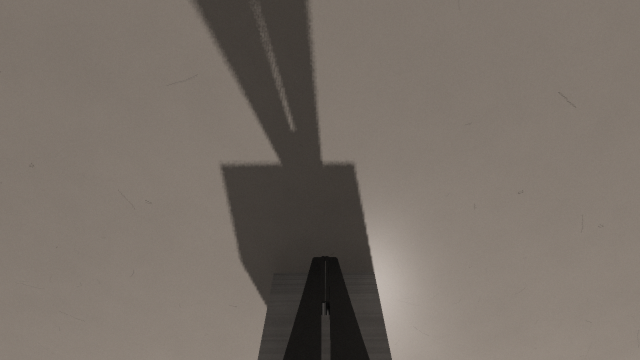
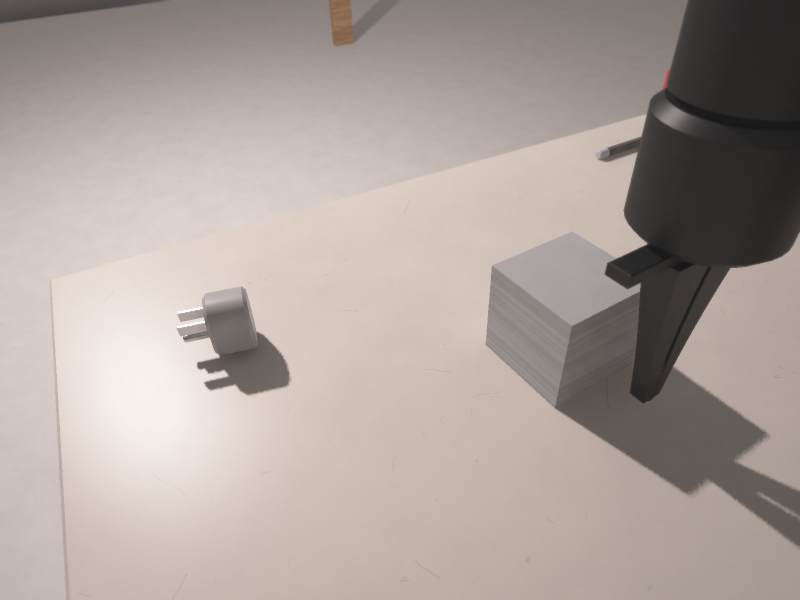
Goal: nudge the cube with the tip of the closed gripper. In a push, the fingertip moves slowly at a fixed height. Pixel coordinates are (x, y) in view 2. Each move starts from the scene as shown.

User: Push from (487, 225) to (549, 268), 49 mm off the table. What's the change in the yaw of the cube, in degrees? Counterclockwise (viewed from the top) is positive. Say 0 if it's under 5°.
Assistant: 0

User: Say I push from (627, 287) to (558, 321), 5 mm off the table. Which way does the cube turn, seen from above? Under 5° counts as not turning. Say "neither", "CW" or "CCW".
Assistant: CCW

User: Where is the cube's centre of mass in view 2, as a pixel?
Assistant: (563, 316)

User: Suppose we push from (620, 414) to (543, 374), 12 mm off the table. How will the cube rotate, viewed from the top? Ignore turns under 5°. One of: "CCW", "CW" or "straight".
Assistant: CW

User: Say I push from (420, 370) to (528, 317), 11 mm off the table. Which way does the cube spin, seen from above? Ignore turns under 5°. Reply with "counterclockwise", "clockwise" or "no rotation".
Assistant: clockwise

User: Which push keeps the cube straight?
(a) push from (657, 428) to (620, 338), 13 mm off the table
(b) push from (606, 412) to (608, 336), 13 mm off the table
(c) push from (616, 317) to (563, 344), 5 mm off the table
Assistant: (c)

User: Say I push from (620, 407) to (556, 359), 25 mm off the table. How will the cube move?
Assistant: It slides, and turns clockwise by about 10° (seen from above).

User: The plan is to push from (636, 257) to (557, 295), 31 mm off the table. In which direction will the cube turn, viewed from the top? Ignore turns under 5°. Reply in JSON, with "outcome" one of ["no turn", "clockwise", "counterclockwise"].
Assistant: {"outcome": "counterclockwise"}

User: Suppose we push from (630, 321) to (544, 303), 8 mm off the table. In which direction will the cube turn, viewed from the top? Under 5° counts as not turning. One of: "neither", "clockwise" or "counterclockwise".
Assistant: counterclockwise

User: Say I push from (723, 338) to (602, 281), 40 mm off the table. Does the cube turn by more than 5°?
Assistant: Yes.

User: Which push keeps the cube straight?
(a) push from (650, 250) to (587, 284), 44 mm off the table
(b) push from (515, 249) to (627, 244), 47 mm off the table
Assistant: (a)
